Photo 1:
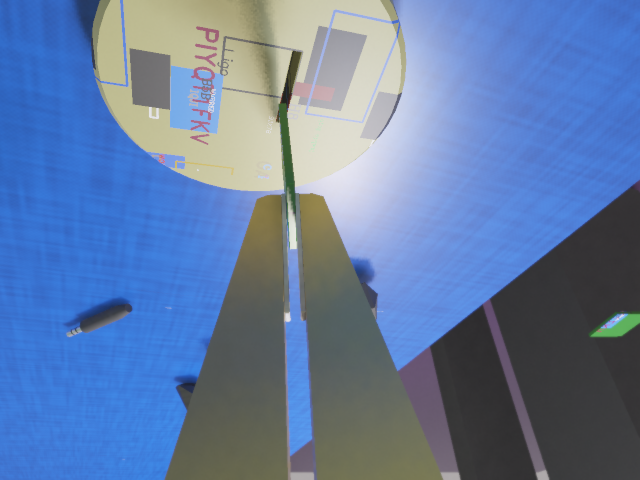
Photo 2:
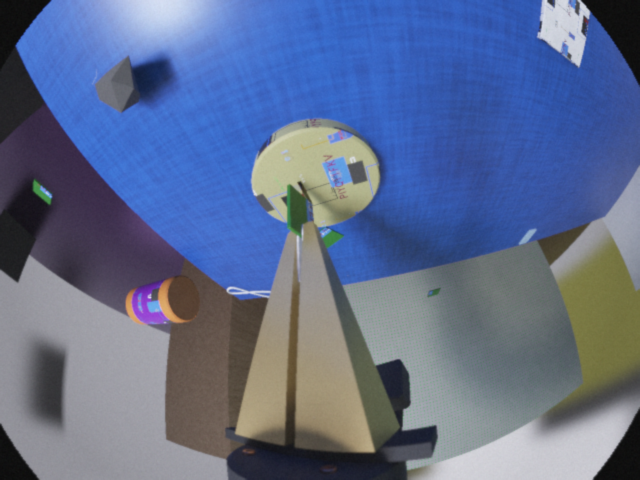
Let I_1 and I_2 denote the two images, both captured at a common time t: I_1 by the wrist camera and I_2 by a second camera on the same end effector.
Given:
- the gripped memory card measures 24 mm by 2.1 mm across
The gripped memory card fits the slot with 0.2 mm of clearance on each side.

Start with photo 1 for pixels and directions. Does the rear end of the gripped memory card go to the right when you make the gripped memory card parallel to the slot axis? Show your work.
Leading end at [284, 138]
30 mm back along its center line: [291, 213]
If it were straight, that would be at [288, 218]
The difference has a component of 3.7 px to the right
At about 3.96 px/mm, that's 3.7 / 3.96 = 0.9 mm
Its rear end leans asin(0.9 / 30) = 2° that way, so its leading end points to the left
=> no
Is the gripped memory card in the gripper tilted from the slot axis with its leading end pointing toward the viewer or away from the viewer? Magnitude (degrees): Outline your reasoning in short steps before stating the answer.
If it were straight, the gripped memory card would be seen about 41° from end-on
It's seen about 38° from end-on
Its rear end leans 41 - 38 = 3° toward the viewer, so its leading end points away from the viewer
=> away, 3 degrees
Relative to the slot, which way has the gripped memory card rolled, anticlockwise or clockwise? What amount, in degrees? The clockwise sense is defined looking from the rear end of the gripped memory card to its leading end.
anticlockwise, 13 degrees
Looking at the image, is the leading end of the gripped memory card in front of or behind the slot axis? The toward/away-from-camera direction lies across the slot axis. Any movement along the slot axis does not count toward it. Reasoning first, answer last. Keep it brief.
Photo 1: leading end at [284, 138], slot at [288, 89]
Photo 2: leading end at [300, 194], slot at [305, 194]
Let g be the gap along the axis, d the offset away from photo 1's camera, and s the offset to the right in photo 1
s ≈ -2.0 mm
In photo 1 it looks 13.5 mm out along the axis: 0.59 g + 0.81 d + 0.01 s = 13.5
In photo 2 it looks 0.2 mm out along the axis: 0.67 g - 0.62 d + 0.4 s = 0.2
Solving: g = 10.1 mm, d = 9.3 mm
=> behind
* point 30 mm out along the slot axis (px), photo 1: [292, 163]
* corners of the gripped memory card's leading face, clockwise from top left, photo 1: [278, 103], [286, 102], [289, 169], [282, 169]
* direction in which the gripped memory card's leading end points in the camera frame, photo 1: [-0.11, -0.76, 0.64]
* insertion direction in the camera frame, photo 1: [-0.08, -0.80, 0.60]
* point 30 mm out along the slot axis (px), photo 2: [308, 228]
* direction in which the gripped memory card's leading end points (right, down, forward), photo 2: [-0.08, -0.86, 0.51]
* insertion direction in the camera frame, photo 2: [-0.07, -0.82, 0.56]
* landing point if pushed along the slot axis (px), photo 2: [300, 184]
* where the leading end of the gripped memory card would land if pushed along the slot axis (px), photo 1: [282, 115]
